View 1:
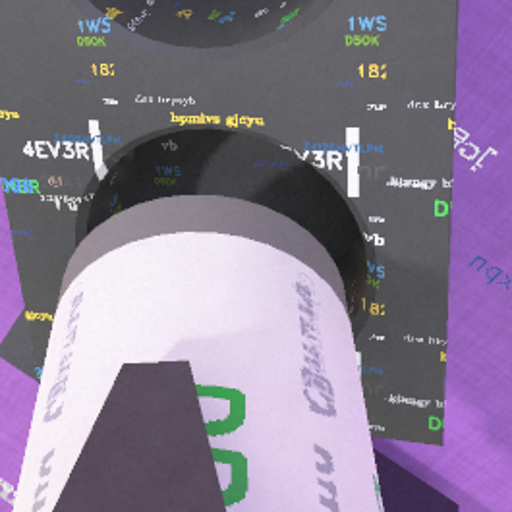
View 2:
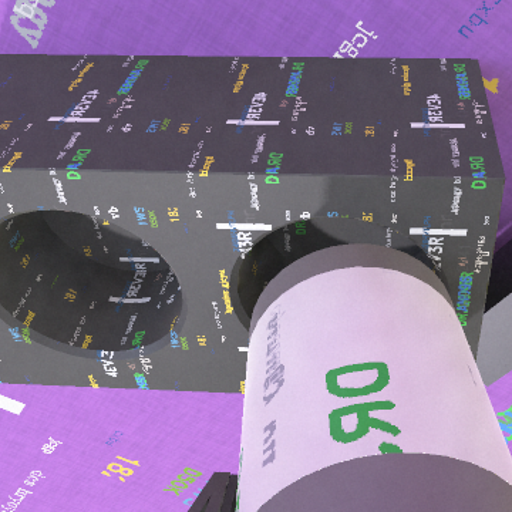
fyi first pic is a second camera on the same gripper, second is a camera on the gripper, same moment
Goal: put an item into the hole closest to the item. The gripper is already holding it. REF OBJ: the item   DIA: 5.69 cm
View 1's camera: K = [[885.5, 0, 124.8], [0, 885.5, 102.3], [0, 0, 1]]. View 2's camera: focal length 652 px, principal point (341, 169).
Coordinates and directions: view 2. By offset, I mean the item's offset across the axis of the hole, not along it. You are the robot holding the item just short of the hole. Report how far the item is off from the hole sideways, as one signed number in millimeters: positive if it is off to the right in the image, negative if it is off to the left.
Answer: +4.4 mm
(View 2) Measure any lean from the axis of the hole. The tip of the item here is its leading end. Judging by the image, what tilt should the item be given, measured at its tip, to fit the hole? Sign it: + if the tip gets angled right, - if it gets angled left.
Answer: 7°
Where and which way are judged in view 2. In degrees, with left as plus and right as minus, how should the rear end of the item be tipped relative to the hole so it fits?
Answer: +7°
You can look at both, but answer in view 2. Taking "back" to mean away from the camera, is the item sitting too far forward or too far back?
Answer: too far back
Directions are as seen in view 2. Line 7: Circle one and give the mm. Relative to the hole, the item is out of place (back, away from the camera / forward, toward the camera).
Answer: Back, away from the camera, 1.9 mm
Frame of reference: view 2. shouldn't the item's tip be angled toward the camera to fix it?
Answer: yes
